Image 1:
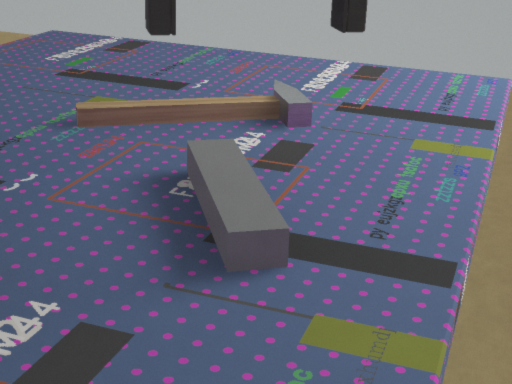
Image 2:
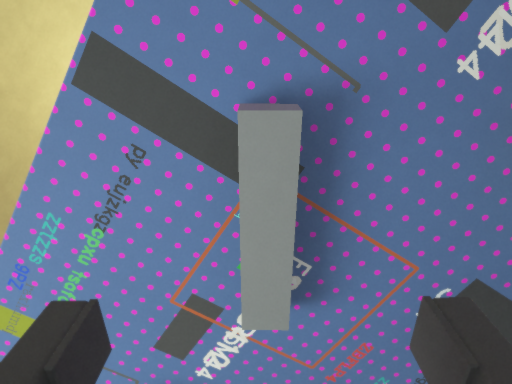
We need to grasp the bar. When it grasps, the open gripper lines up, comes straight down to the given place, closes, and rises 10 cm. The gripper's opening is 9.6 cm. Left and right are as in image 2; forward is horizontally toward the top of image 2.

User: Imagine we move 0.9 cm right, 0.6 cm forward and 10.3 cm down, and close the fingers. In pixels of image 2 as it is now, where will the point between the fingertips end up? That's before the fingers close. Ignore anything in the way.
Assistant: (273, 181)

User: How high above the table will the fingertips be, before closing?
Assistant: 2.6 cm

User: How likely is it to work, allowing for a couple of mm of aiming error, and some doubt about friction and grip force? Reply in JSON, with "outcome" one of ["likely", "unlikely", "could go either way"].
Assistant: {"outcome": "could go either way"}
